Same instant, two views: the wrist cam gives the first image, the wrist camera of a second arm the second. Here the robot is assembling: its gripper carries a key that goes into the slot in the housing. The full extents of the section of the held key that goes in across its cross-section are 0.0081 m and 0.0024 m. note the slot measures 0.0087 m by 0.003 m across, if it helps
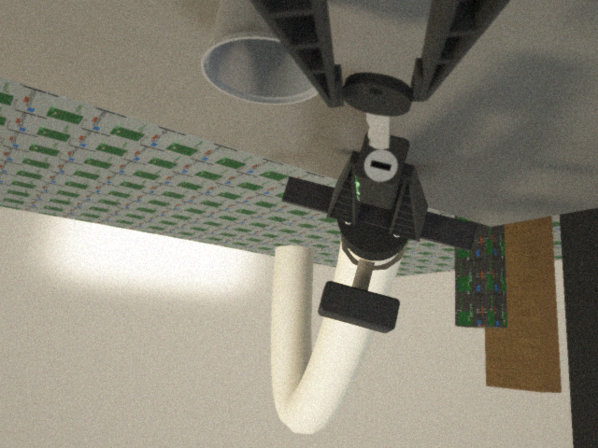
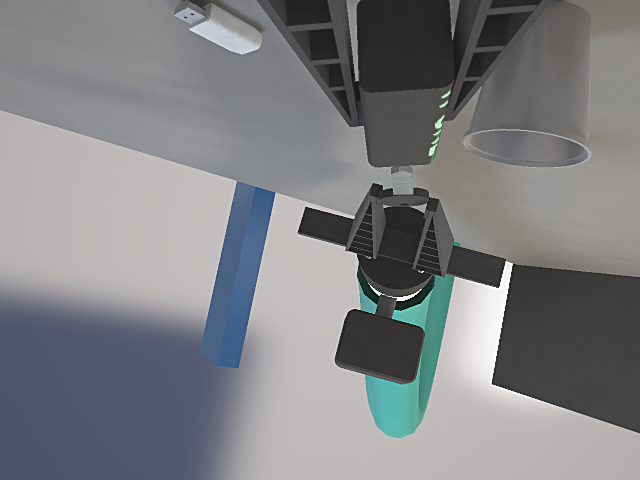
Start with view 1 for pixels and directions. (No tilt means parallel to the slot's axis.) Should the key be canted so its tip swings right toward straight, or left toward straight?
Left
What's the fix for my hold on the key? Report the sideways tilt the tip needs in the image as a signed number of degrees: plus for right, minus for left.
-2°
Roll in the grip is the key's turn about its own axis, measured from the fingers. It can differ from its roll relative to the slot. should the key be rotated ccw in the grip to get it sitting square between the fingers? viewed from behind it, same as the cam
yes
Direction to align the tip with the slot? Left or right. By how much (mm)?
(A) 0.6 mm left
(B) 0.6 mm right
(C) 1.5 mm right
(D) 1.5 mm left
C
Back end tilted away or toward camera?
away
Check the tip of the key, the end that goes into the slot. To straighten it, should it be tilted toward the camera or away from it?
Away from it
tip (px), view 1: (378, 146)
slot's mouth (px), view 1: (380, 165)
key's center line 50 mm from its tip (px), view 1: (377, 84)
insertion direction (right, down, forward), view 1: [0.12, 0.16, 0.98]
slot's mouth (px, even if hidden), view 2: (399, 142)
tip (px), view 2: (402, 168)
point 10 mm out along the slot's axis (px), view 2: (398, 153)
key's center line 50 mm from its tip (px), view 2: (404, 201)
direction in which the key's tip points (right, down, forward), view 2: [-0.16, -0.15, -0.98]
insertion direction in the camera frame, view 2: [-0.12, -0.18, -0.98]
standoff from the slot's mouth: 25.2 mm
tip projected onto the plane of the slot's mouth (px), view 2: (404, 141)
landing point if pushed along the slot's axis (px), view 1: (377, 164)
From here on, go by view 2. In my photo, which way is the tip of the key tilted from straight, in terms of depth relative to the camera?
Toward the camera
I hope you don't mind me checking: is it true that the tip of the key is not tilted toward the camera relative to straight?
No
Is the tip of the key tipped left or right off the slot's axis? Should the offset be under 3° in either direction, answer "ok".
ok
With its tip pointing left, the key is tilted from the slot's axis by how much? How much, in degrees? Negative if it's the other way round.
2
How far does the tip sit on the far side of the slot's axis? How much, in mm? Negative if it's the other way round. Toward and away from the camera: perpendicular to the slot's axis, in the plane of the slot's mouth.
0.2
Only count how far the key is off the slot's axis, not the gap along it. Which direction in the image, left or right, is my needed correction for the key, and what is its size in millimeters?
Left, 1.6 mm
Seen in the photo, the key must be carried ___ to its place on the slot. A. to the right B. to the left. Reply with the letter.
B
